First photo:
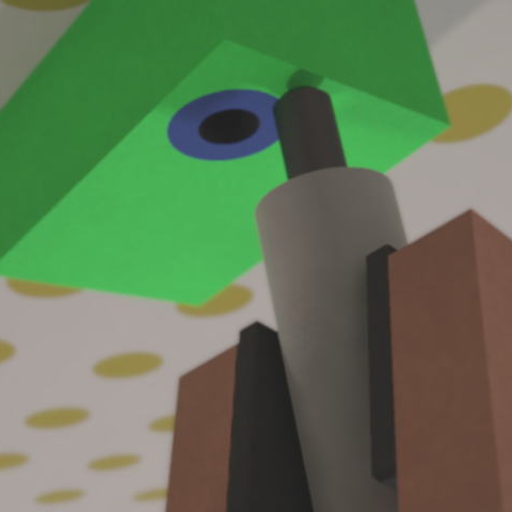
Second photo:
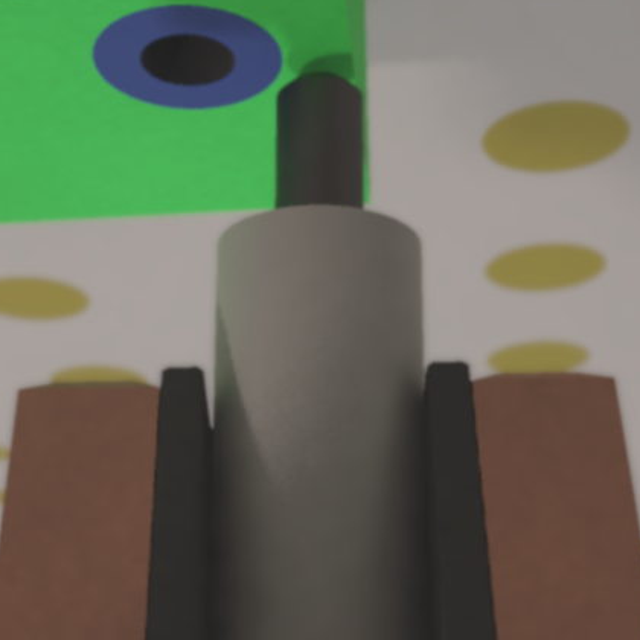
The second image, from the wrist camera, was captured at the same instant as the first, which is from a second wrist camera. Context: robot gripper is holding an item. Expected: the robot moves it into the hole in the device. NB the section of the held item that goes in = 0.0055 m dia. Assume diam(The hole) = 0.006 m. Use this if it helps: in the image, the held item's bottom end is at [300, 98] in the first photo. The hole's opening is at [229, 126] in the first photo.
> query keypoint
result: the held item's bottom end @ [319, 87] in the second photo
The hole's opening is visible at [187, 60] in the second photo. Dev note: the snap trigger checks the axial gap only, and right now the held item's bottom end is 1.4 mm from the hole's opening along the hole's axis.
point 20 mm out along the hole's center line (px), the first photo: [265, 316]
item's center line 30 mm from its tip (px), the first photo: [371, 409]
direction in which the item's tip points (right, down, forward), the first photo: [-0.21, -0.92, 0.34]
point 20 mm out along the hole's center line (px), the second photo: [182, 360]
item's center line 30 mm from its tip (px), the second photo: [318, 558]
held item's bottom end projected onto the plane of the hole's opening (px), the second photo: [319, 68]
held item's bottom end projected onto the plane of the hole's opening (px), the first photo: [297, 85]

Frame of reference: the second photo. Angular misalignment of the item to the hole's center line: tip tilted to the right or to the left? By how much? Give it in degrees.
right, 1°

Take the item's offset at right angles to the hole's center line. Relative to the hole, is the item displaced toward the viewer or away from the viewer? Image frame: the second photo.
Away from the viewer

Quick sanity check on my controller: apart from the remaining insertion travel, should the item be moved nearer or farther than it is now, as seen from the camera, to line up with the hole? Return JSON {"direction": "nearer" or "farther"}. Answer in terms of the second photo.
{"direction": "nearer"}

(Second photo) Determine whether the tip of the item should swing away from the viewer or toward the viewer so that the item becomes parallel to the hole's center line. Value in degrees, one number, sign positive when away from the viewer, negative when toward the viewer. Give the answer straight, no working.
+1

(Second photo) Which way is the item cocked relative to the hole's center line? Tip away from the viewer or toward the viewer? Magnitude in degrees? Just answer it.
toward, 1°

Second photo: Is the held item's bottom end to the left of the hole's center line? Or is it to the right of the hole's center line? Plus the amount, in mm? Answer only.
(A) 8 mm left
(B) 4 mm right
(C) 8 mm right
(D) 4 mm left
C

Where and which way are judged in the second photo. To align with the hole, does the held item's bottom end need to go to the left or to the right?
left

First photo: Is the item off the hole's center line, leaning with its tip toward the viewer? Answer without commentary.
yes

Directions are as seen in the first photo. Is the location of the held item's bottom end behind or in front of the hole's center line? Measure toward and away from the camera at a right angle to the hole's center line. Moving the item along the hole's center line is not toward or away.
in front

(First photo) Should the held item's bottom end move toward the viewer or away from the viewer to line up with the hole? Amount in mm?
away, 4 mm
